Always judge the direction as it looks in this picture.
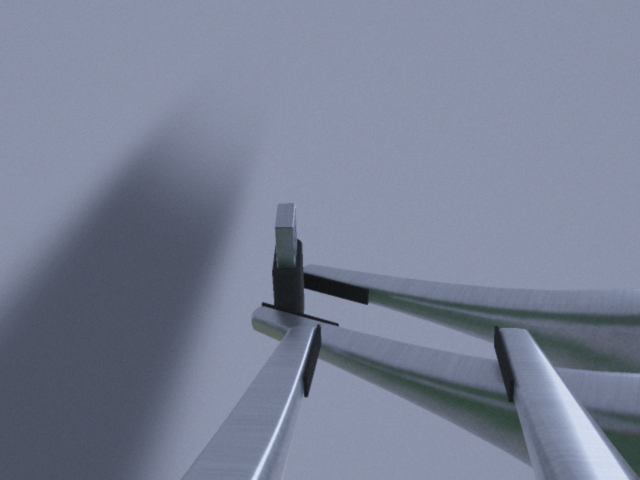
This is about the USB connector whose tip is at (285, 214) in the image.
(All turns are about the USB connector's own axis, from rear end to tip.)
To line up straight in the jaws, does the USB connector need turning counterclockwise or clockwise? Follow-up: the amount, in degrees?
Clockwise, 26 deg

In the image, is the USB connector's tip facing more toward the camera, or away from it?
Toward
